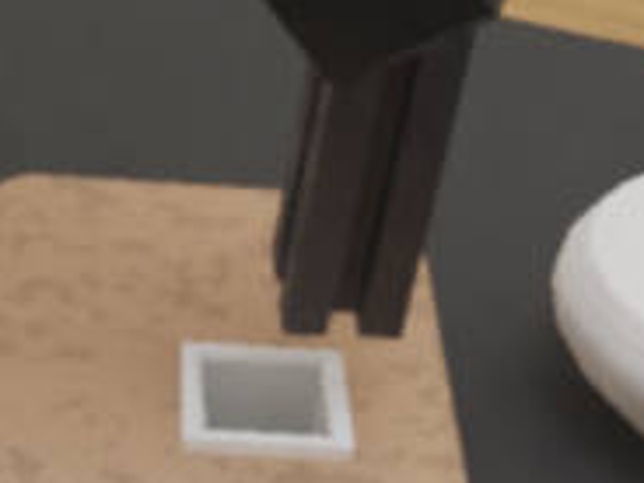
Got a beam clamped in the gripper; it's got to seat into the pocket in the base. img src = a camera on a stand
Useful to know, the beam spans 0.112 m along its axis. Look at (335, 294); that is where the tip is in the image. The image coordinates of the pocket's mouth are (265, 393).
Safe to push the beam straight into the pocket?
No. Swing the beam's back end 3 degrees to the left and 11 degrees away from the viewer, pivoting on its tip. Roll it 4 degrees clockwise, as seen from its back end. Move the beam 7.0 mm to the left and 7.1 mm toward the viewer. Then push it straight in.
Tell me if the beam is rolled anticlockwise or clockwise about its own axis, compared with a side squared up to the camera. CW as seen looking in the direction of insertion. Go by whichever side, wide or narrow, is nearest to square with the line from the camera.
Anticlockwise
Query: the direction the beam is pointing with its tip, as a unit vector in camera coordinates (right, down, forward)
[-0.14, 0.79, 0.60]
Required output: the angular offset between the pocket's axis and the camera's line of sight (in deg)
55 degrees
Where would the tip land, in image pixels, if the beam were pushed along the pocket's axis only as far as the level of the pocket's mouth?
(325, 369)
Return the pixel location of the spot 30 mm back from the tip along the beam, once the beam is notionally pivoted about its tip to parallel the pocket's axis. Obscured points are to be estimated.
(364, 84)
